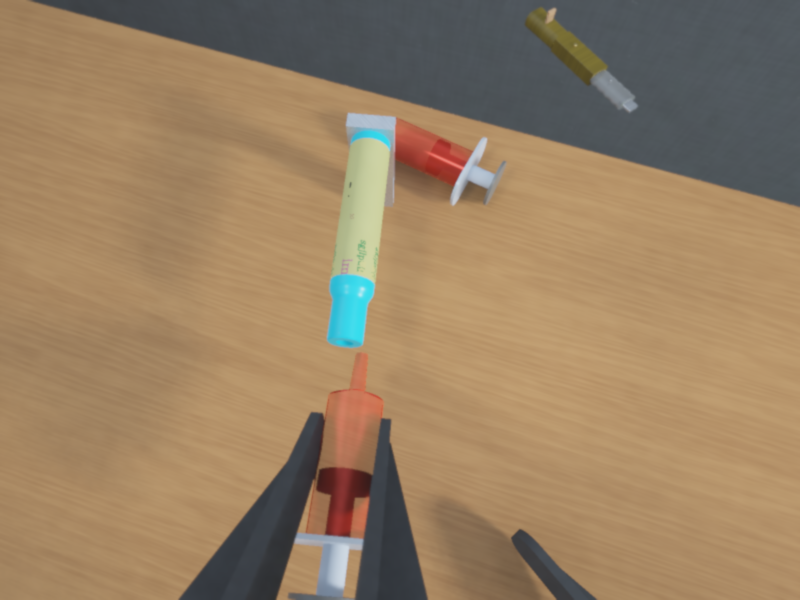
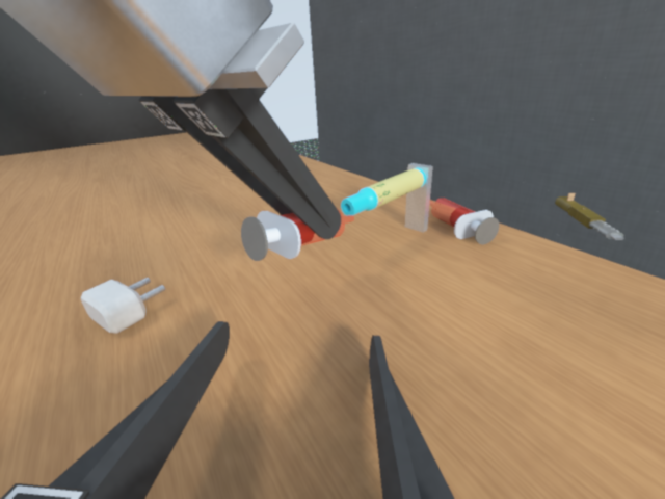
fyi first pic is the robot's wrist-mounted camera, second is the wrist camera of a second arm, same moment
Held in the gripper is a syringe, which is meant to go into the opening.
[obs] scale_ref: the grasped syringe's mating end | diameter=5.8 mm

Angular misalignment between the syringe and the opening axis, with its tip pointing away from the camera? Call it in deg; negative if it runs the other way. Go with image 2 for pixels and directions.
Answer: 5.0
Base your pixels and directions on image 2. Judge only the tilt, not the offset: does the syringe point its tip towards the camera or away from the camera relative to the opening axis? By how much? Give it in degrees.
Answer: away, 5.0°
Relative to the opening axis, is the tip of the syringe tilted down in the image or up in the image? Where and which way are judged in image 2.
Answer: down
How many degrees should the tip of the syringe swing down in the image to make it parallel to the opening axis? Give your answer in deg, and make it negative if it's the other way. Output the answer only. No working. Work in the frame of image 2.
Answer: -8.7
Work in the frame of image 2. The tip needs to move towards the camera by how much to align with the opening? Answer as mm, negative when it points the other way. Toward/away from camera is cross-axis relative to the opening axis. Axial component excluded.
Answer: -2.8
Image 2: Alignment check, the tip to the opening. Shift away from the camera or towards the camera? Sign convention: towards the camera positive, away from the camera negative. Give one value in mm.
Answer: -2.8
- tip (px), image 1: (362, 354)
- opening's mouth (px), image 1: (344, 342)
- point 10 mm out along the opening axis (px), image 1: (341, 369)
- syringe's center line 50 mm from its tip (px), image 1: (343, 495)
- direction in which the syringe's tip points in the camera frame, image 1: [0.08, -0.85, 0.52]
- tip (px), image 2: (351, 218)
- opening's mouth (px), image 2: (347, 207)
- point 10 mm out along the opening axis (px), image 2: (337, 212)
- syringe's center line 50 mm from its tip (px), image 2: (295, 230)
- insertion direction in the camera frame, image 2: [0.70, -0.37, 0.61]
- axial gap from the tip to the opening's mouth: 2.5 mm
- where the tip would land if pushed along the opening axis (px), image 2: (354, 217)
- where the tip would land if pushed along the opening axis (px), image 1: (362, 348)
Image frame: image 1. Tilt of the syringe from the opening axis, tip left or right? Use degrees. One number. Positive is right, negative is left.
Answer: 1.2
